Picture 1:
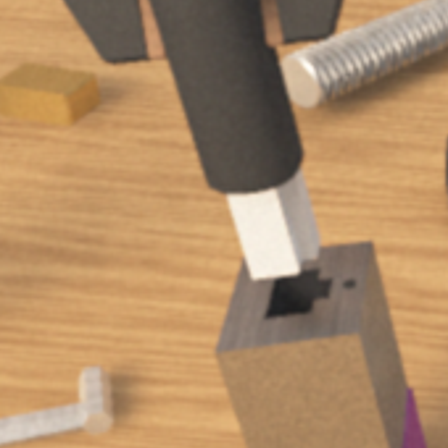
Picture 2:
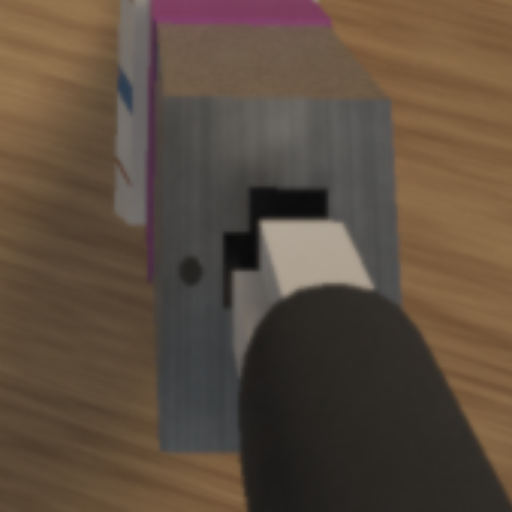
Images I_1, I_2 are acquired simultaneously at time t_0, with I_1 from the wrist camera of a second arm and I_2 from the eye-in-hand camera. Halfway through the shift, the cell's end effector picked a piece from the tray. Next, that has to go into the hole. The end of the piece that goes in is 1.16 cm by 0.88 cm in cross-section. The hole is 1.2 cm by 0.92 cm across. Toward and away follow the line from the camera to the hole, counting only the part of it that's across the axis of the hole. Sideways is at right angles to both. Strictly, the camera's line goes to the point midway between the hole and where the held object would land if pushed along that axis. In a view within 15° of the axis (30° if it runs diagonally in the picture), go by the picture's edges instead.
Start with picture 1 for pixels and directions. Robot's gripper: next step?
It's lined up and straight, so guide it straight in.

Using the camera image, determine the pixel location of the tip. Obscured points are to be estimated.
(281, 255)

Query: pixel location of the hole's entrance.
(293, 292)

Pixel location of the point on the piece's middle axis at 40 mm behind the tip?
(210, 10)

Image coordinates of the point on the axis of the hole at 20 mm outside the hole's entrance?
(260, 181)

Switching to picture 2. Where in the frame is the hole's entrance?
(289, 271)

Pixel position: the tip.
(302, 308)

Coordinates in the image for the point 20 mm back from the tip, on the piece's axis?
(355, 468)

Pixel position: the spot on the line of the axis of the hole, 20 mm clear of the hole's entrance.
(333, 404)

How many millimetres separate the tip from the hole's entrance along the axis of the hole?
7.2 mm

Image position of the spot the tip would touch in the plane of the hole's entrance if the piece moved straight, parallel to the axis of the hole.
(289, 268)

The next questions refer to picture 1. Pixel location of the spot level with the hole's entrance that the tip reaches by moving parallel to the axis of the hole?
(293, 293)
